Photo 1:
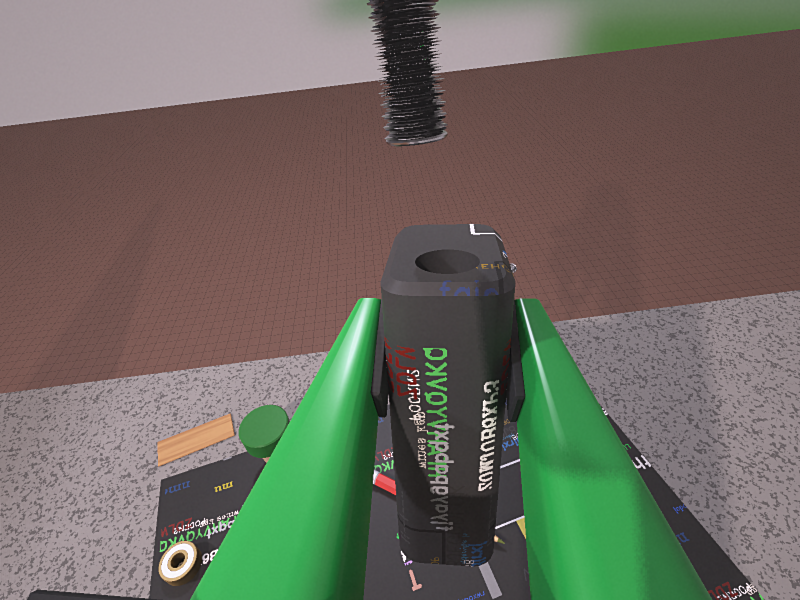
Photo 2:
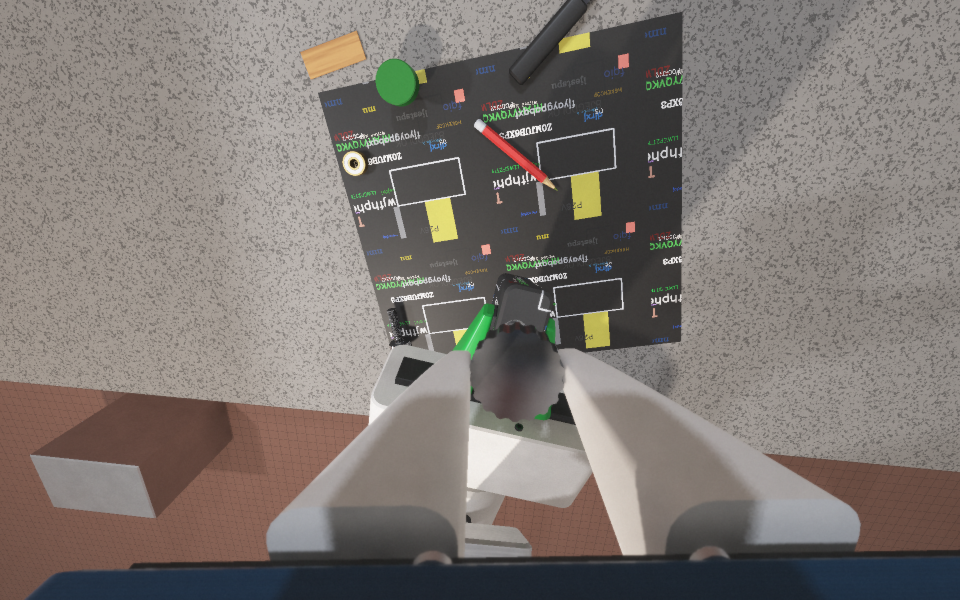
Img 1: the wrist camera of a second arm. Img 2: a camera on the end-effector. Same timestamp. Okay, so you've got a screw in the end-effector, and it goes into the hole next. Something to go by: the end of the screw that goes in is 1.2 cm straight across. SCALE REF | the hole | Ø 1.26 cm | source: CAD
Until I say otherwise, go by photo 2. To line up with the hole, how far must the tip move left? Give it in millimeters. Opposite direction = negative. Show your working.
Tip at [515, 332], hole at [519, 337]
Gap along the axis ≈ 21.8 mm
Pushed straight in, it lands at [511, 322]
Its miss has a component of 8.2 px left
Scale that way ≈ 2.0 px/mm
Offset = 8.2 / 2.0 = 4.1 mm
So: -4.1
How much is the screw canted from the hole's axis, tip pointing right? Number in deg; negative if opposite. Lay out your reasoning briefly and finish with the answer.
Tip at [515, 332]
50 mm back along its center line: [516, 368]
If it were straight, that would be at [528, 367]
The difference has a component of 12.8 px left
At about 3.16 px/mm, that's 12.8 / 3.16 = 4.1 mm
Its rear end leans asin(4.1 / 50) = 5° that way, so its tip points right
So: 5
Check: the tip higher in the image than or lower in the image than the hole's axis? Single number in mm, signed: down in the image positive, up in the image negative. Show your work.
Tip at [515, 332], hole at [519, 337]
Gap along the axis ≈ 21.8 mm
Pushed straight in, it lands at [511, 322]
Its miss has a component of 14.5 px up in the image
Scale that way ≈ 1.96 px/mm
Offset = 14.5 / 1.96 = 7.4 mm
So: -7.4
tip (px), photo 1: [416, 140]
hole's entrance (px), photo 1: [447, 260]
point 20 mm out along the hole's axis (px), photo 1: [447, 154]
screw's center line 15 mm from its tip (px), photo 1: [407, 48]
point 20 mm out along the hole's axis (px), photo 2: [523, 347]
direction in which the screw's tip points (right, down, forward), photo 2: [0.08, -0.15, 0.99]
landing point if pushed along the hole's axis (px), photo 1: [419, 249]
